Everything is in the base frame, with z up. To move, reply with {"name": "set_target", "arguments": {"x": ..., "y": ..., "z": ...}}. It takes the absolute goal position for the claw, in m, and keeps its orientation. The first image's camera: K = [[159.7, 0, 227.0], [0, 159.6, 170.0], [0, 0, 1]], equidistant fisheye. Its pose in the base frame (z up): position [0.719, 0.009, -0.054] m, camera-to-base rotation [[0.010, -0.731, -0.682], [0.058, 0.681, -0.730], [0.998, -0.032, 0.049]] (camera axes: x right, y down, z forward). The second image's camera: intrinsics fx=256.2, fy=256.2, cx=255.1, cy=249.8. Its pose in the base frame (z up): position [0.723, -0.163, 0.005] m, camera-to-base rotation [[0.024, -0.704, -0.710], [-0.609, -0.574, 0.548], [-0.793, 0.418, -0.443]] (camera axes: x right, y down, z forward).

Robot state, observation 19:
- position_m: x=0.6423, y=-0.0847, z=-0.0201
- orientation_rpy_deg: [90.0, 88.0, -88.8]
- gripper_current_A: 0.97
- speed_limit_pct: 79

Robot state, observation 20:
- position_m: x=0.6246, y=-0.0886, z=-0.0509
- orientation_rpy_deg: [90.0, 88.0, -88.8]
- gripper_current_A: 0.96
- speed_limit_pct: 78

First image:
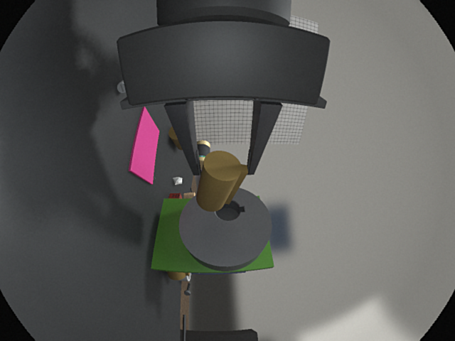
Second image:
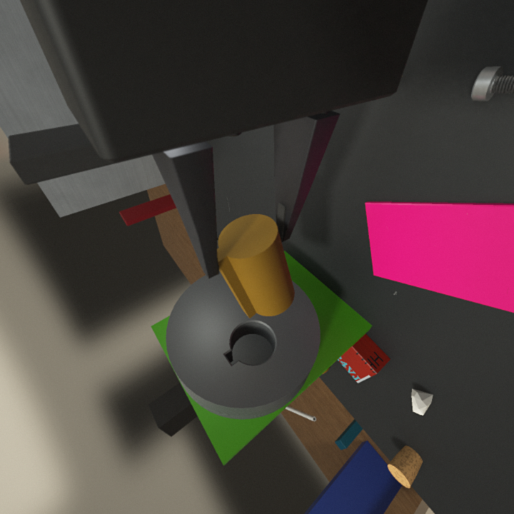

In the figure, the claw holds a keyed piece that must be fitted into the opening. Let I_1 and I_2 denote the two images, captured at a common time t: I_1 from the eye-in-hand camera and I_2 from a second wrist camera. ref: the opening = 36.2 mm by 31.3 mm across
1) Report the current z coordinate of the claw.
-0.0509

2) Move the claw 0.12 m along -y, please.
{"name": "set_target", "arguments": {"x": 0.6246, "y": -0.2086, "z": -0.0509}}
